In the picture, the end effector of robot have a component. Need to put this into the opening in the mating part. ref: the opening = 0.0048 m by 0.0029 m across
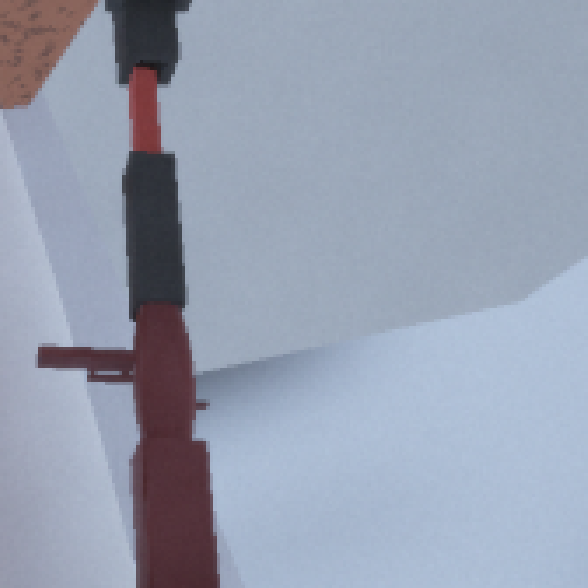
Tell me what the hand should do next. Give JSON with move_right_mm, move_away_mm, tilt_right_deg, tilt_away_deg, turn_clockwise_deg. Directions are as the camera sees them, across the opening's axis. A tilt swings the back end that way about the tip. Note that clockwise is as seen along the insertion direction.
{"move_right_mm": 0.7, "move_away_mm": 1.6, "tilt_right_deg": 1, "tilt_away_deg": 5, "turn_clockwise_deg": 0}
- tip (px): (142, 77)
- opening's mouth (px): (148, 70)
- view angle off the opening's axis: 64°
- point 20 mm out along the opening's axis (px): (166, 250)
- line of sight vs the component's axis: 59°
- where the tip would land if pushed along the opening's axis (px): (141, 64)
